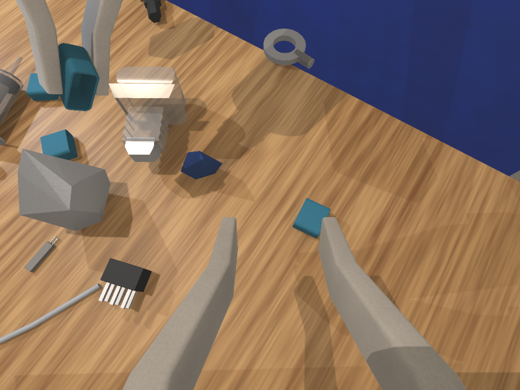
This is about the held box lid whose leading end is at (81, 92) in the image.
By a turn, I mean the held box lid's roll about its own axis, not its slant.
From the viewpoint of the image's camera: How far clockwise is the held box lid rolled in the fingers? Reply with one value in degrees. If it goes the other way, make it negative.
+7
